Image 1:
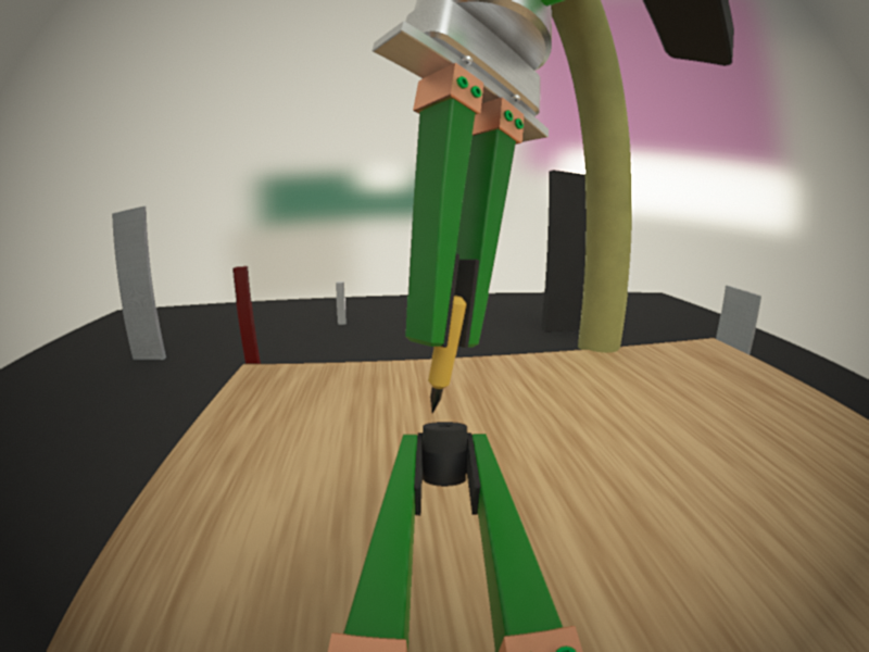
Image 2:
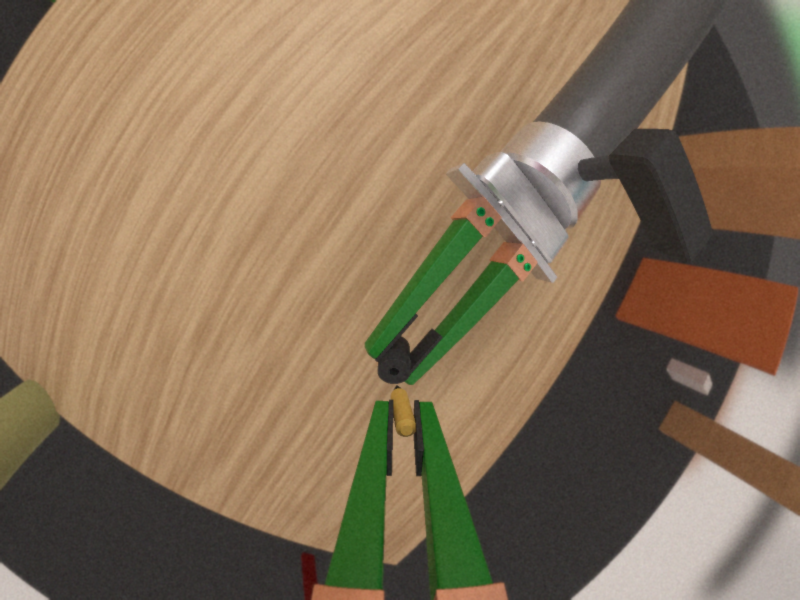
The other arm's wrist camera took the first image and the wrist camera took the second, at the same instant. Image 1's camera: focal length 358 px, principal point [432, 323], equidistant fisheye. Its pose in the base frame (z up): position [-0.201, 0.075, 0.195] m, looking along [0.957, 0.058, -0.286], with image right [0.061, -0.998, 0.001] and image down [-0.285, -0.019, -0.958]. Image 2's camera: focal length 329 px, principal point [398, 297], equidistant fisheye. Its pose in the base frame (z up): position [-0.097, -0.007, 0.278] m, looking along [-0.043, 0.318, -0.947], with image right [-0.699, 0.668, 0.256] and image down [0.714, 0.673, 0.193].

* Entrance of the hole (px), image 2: [394, 372]
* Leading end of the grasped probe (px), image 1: [432, 413]
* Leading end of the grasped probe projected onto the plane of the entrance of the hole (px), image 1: [432, 424]
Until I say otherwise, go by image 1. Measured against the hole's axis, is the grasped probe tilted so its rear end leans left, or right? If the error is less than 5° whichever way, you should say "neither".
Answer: Right
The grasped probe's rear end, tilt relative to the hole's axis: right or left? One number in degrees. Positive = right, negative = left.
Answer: 10
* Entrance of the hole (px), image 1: [444, 425]
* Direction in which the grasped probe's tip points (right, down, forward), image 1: [-0.18, 0.96, 0.22]
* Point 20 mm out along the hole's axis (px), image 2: [393, 397]
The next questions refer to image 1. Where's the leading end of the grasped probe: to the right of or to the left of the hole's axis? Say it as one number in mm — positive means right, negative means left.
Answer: -5.3
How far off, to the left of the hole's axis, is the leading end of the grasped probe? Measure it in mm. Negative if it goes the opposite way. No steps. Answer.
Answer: 5.3
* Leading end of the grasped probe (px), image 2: [396, 385]
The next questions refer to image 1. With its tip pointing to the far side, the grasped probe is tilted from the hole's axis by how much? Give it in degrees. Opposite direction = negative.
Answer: 18
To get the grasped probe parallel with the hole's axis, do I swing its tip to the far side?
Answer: No
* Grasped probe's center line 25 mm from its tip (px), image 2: [400, 404]
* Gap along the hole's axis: 4.8 mm
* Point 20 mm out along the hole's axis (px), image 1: [445, 378]
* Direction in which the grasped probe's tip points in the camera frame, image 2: [-0.09, -0.13, 0.99]
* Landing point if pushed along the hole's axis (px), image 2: [396, 380]
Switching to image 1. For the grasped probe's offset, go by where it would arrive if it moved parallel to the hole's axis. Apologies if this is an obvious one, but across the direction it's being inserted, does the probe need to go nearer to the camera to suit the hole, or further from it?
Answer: nearer
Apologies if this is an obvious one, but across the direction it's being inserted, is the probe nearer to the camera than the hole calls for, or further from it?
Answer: further
